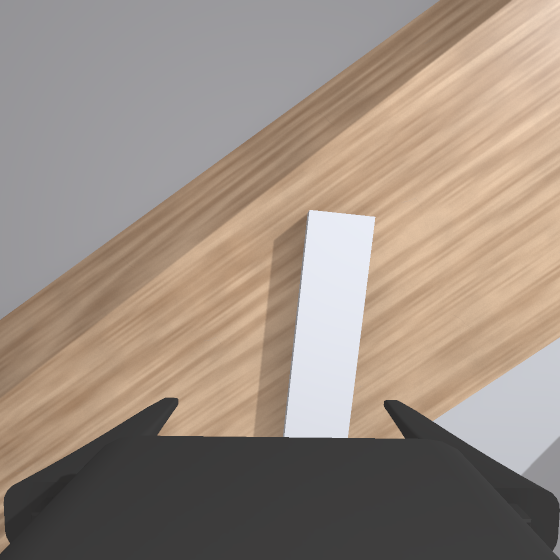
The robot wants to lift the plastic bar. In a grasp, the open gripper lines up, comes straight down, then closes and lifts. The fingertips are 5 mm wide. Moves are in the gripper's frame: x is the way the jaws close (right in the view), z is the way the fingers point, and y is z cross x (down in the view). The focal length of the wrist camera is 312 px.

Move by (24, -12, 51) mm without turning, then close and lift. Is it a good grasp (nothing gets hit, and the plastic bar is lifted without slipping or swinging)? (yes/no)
yes
